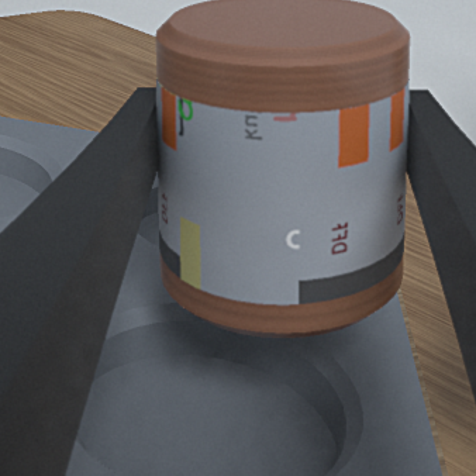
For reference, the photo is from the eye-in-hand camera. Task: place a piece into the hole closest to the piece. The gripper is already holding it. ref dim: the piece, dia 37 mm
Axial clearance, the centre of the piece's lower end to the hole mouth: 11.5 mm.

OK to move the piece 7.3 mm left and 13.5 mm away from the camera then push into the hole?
Not yet. That move goes the wrong way. Swing the piece's top 9° right, pivoting on its leading end. Shift the piece 7.3 mm left and 13.5 mm toward the camera. Then guide it straight in.
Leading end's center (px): [281, 277]
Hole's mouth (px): [211, 388]
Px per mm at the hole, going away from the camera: 4.4
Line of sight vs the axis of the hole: 55°
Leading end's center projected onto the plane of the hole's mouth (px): [269, 344]
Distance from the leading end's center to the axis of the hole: 15.3 mm
